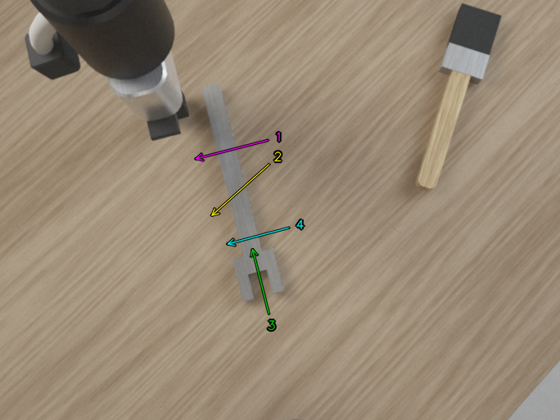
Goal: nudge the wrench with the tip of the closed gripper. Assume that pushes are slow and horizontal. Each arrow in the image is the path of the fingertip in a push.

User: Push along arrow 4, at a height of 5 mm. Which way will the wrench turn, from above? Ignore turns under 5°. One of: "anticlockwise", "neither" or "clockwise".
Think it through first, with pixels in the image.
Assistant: The push goes from [288, 227] to [227, 243].
In the image, it goes mostly left.
The center of mass is at [239, 198].
The push's line passes below the center of mass.
Pushing left, below the center of mass, turns it clockwise.
Answer: clockwise
